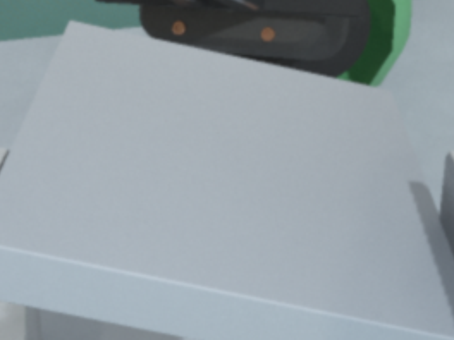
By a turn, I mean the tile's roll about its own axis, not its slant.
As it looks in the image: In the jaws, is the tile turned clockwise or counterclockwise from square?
clockwise
